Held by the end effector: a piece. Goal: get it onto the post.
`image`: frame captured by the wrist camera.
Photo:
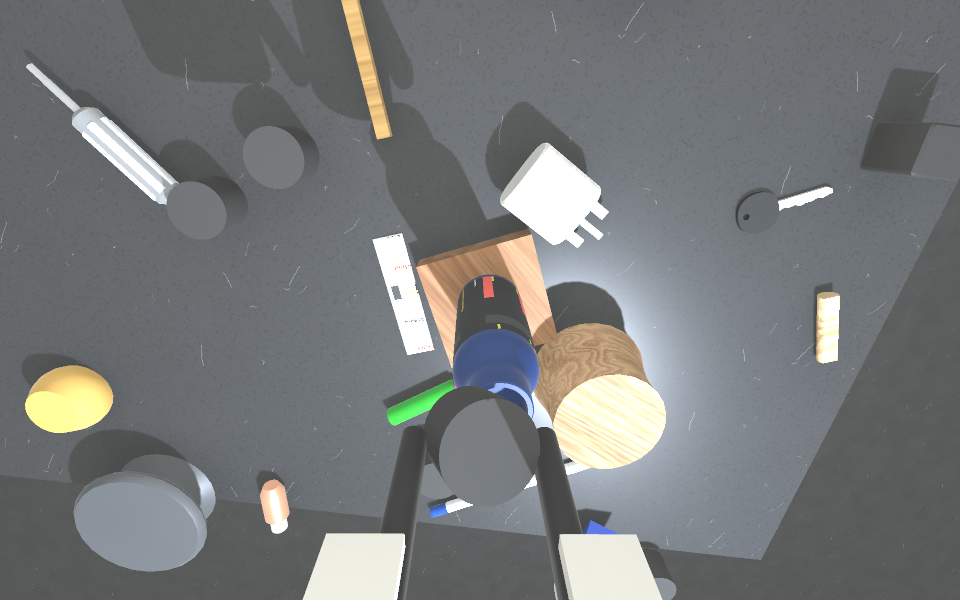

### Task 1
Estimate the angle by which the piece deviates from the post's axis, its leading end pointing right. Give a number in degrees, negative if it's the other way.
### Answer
-17
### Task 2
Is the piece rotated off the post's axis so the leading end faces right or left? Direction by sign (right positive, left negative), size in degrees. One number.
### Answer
-17
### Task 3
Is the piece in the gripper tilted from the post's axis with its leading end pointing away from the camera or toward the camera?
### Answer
Away
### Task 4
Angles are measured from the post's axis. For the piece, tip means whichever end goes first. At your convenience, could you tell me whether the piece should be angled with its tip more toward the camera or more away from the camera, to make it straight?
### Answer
Toward
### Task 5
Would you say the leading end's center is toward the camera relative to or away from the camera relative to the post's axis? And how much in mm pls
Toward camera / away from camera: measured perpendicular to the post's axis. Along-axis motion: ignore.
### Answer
3.9 mm toward
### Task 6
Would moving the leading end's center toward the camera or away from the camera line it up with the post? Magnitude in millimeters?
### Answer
3.9 mm away
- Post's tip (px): (499, 411)
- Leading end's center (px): (467, 431)
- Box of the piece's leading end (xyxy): [423, 385, 510, 476]
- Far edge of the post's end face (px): (500, 439)
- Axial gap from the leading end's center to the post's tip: 16.6 mm
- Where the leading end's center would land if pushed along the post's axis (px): (468, 404)
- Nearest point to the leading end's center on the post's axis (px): (502, 438)
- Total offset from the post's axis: 13.0 mm
